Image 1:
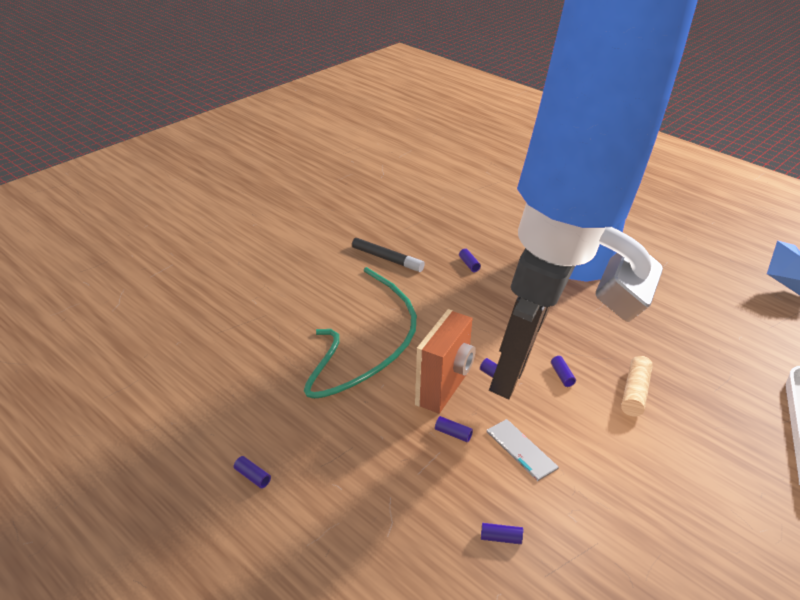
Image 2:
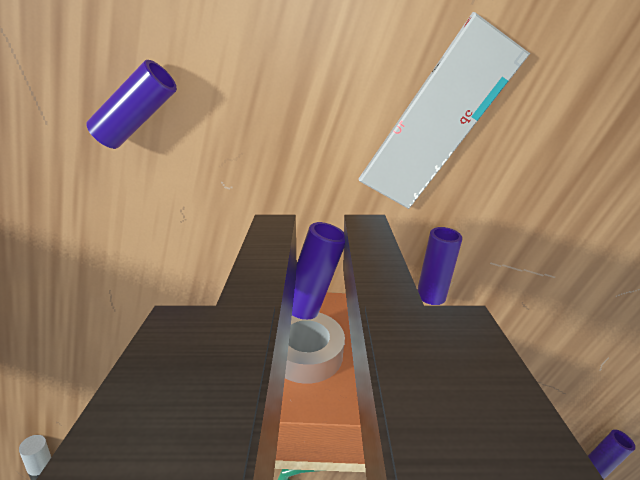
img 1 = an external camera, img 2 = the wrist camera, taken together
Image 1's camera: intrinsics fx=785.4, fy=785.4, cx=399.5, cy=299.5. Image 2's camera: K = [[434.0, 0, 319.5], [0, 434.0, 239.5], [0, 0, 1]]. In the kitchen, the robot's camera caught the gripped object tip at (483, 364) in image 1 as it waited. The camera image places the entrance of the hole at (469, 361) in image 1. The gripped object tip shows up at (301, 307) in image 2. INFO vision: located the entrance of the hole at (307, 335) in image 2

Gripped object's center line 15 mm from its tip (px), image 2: (314, 271)

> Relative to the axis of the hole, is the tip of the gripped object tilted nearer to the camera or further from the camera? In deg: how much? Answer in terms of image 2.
3 degrees nearer

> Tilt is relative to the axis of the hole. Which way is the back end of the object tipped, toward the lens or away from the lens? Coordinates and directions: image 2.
Away from the lens

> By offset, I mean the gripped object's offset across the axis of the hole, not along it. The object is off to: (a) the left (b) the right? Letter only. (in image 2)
a

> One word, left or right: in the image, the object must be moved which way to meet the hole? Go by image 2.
right

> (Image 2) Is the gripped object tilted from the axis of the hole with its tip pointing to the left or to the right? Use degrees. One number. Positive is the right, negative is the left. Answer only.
-14

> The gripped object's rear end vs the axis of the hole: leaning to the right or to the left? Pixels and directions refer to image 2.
Right
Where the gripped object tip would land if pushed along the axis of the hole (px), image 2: (299, 335)
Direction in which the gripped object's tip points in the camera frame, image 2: [-0.30, 0.84, 0.45]
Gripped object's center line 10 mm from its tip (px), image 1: (493, 370)
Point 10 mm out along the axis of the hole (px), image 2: (308, 313)
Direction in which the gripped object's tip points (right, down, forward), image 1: [-0.74, -0.46, 0.50]
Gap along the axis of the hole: 13 mm
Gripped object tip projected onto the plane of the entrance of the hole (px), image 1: (470, 359)
